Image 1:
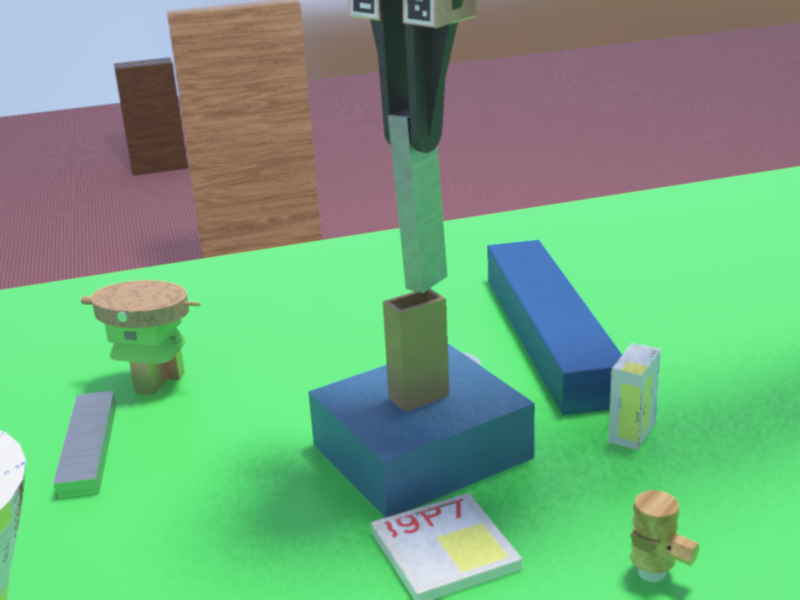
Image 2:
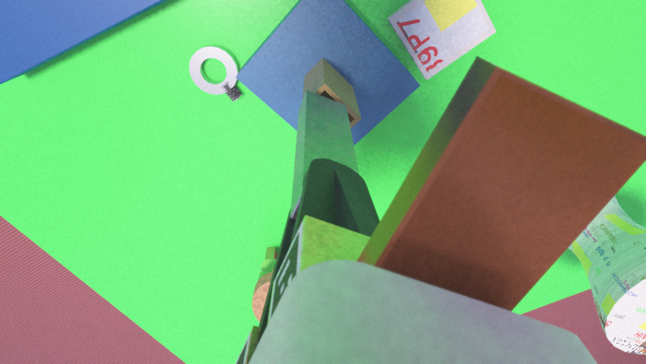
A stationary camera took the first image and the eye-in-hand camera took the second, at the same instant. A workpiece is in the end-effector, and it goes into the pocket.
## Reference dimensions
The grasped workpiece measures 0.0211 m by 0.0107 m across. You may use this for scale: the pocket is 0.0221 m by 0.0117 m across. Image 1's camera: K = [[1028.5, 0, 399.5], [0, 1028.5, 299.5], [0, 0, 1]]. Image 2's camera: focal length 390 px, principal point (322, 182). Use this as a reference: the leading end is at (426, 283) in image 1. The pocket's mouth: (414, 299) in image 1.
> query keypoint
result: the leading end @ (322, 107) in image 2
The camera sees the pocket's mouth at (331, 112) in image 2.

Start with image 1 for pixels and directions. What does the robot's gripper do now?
Swing the workpiece's back end 2.4 degrees to the right, pivoting on its leading end. Twist it 21.4 degrees clockwise, as seen from its back end. Shift the workpiece 6.6 mm to the left and 3.4 mm toward the viewer. Then guide it straight in.
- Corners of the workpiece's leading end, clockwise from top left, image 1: (406, 289), (430, 274), (446, 277), (422, 293)
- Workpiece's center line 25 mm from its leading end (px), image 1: (422, 236)
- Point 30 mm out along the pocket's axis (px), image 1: (411, 243)
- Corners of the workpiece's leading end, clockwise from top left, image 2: (307, 90), (344, 105), (337, 122), (300, 108)
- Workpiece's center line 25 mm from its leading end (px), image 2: (323, 128)
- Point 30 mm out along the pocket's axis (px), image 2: (334, 136)
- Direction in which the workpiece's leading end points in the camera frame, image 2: [-0.02, -0.54, 0.84]
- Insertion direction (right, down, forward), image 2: [-0.02, -0.51, 0.86]
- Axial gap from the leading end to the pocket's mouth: 6.9 mm
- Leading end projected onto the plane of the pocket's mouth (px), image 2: (322, 102)
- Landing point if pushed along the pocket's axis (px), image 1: (427, 296)
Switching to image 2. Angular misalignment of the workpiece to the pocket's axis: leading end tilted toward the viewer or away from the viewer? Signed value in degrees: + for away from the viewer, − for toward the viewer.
-2.5
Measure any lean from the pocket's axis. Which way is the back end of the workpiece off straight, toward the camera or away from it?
Away from the camera, by 2.5°.
